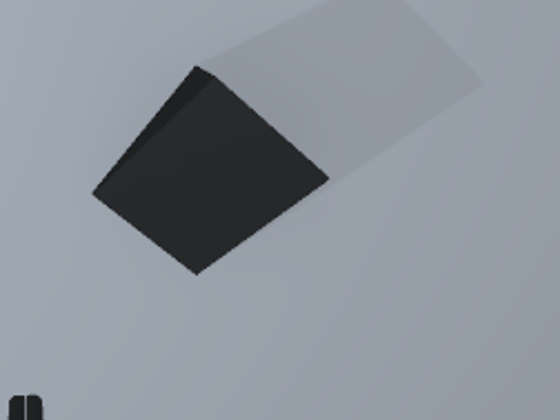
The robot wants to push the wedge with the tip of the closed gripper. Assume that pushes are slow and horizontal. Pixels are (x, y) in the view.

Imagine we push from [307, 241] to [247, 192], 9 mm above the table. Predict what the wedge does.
It slides along with almost no turn.
